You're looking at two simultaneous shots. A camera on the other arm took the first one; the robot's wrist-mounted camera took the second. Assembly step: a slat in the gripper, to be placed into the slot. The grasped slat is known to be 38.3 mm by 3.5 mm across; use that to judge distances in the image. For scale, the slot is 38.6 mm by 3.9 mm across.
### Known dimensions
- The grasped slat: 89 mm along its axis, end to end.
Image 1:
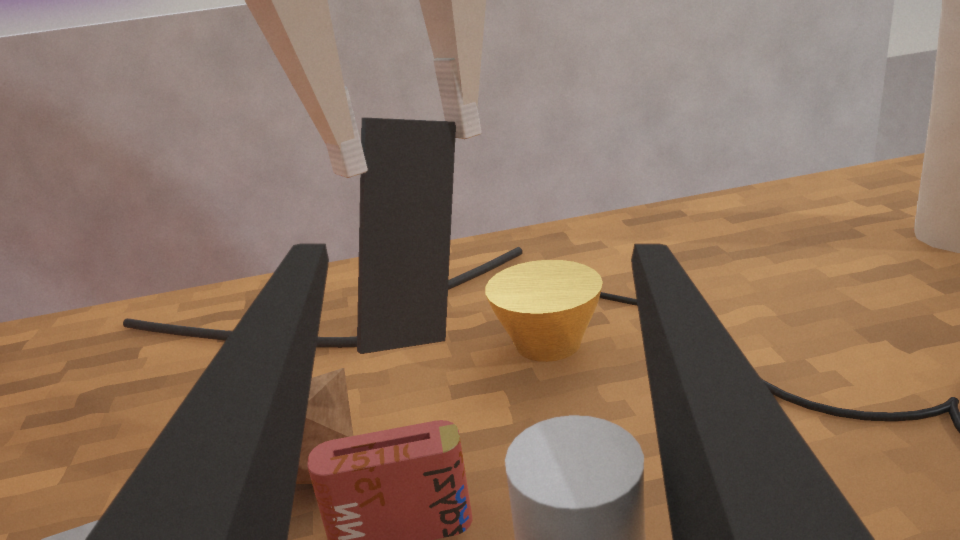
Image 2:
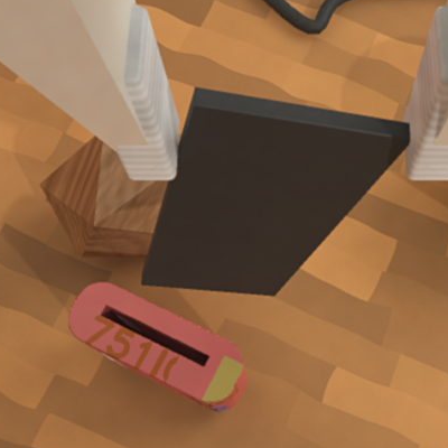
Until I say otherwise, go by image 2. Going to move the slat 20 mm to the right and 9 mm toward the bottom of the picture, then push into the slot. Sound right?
No. That move goes the wrong way. Tilt the slat's upper end 15° to the left and 5° toward the bottom of the picture, pivoting on its lower end. Turn it 26° clockwise, as seen from its upper end. Shift the slat 20 mm to the left and 9 mm toward the bottom of the picture. Then guide it straight in.
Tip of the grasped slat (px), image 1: (402, 346)
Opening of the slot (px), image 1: (381, 444)
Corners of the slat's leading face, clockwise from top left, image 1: (356, 351), (441, 338), (445, 341), (360, 354)
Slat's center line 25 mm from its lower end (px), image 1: (404, 286)
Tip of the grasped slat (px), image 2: (209, 285)
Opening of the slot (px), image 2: (154, 335)
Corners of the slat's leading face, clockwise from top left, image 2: (141, 273), (274, 285), (274, 296), (140, 285)
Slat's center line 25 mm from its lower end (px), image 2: (228, 253)
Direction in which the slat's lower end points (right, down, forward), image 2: [-0.29, 0.36, 0.89]
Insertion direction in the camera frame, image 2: [-0.03, 0.29, 0.96]
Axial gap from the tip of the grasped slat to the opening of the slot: 33 mm
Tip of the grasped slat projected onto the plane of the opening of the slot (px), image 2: (217, 309)
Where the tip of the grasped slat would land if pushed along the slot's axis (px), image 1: (414, 412)
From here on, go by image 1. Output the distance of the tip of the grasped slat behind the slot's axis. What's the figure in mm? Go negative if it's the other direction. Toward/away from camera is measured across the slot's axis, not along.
16
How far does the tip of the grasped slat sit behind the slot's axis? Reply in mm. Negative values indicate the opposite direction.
16
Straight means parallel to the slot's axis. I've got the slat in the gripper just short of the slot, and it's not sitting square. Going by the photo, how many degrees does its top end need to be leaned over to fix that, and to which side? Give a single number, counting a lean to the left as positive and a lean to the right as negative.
12°
